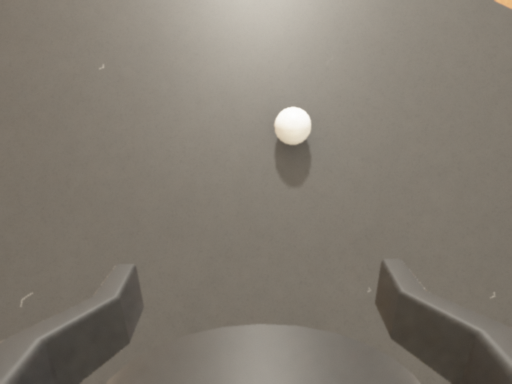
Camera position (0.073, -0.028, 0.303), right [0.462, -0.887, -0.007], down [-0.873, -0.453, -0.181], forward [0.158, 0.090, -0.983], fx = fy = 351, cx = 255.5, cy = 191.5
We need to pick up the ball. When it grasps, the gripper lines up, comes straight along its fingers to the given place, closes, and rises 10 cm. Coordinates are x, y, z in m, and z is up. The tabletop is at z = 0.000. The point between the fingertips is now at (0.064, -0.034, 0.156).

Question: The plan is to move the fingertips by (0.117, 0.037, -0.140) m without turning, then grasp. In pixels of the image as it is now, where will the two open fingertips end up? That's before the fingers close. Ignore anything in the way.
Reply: (227, 128) and (339, 126)

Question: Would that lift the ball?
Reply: Yes
